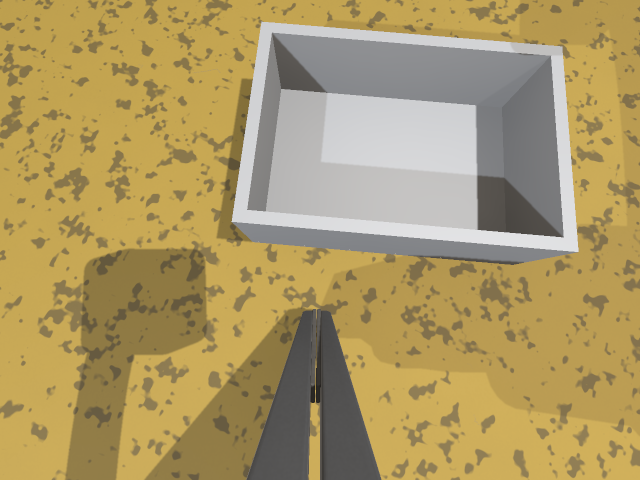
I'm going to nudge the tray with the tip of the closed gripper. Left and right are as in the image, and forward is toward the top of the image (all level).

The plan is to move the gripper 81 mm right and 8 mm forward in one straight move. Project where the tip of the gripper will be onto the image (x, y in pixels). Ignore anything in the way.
(548, 295)

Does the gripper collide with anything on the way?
No

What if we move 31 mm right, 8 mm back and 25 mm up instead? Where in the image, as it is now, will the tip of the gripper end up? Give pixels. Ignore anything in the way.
(434, 356)

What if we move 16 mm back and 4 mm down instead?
(316, 365)

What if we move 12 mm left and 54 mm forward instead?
(284, 169)
